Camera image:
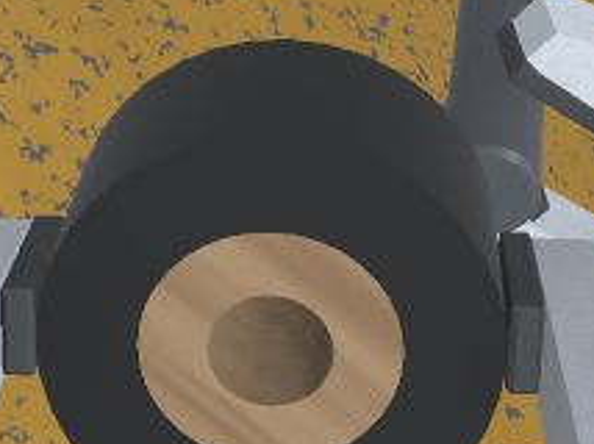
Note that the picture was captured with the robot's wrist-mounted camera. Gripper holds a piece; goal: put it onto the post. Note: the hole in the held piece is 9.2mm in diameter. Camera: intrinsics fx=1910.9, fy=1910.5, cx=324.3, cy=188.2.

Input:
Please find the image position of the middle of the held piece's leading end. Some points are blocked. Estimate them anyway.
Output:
(284, 232)
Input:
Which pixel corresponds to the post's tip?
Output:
(488, 194)
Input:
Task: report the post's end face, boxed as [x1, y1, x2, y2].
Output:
[443, 155, 533, 232]
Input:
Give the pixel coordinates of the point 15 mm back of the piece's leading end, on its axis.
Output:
(273, 322)
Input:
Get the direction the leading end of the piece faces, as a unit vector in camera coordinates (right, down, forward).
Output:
[0.03, -0.42, 0.90]
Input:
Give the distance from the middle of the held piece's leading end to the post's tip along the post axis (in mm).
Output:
9.5 mm
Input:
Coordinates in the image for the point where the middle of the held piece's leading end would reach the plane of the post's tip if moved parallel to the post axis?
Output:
(299, 173)
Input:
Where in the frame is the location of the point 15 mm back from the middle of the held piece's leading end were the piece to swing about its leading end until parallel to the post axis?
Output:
(258, 338)
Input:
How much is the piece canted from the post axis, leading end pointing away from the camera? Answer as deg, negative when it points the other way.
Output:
6
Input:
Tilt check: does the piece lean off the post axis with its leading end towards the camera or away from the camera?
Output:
Away
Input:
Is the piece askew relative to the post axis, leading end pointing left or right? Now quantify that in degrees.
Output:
Left, 4°
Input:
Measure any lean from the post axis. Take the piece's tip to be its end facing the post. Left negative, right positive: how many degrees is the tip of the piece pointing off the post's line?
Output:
-4°
